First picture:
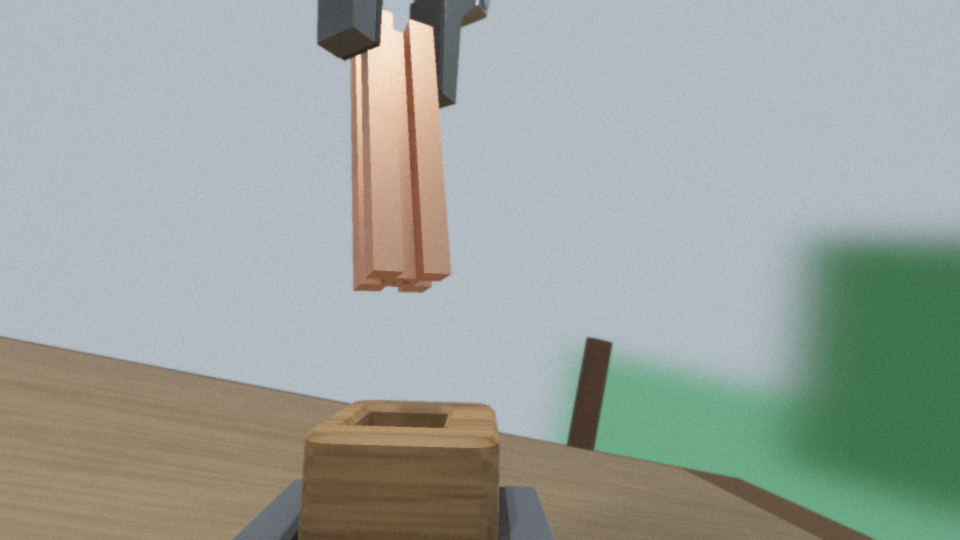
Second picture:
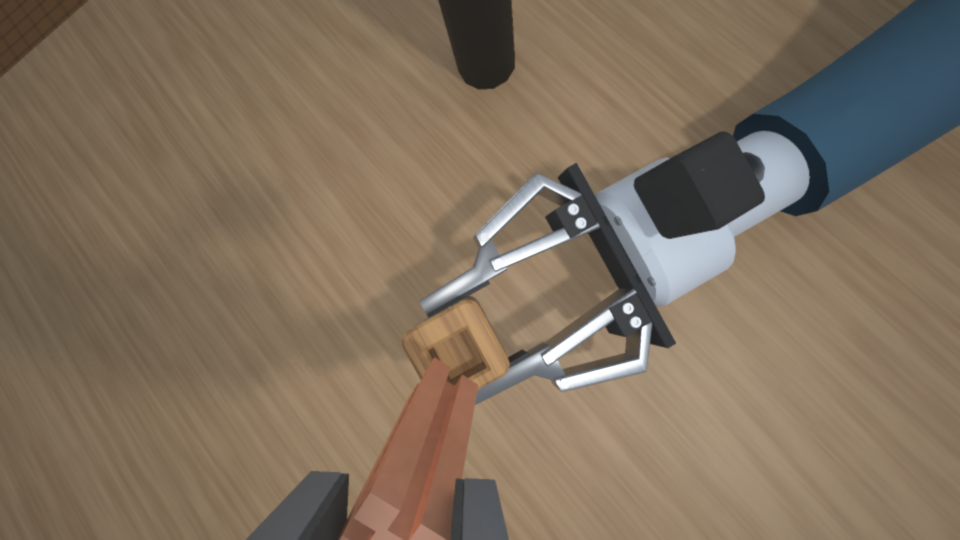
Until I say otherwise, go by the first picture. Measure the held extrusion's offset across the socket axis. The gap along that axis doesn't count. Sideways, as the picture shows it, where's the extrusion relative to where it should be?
Too far left
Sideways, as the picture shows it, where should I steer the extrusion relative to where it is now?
Further right
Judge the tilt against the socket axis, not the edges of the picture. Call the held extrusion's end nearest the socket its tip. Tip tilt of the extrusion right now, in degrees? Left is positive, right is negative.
-5°
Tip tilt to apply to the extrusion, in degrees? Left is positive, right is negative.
+5°
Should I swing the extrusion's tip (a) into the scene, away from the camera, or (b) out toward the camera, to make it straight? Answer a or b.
a
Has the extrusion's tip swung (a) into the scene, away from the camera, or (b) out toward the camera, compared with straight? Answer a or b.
b
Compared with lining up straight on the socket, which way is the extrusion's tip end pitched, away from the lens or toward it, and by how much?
Toward the lens, 10°
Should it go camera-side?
Yes.
